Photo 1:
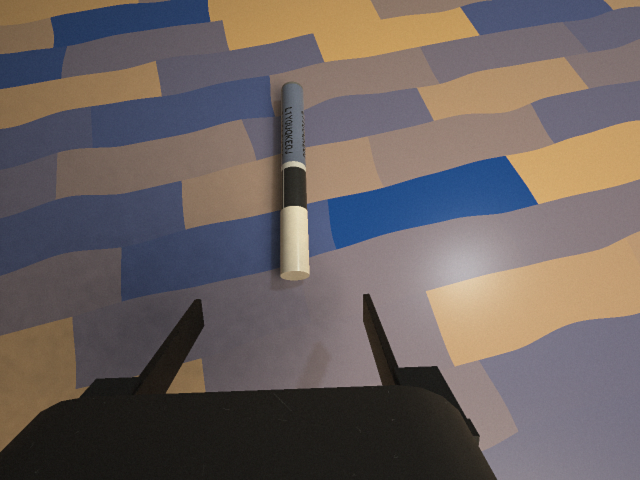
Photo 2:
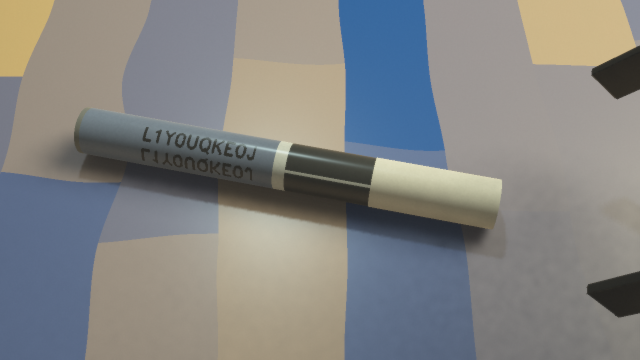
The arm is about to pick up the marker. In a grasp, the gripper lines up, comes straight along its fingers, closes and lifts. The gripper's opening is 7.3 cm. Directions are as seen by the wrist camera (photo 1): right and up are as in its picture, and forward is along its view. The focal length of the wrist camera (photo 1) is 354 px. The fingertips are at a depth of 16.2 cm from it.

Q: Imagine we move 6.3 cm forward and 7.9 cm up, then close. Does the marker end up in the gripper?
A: Yes
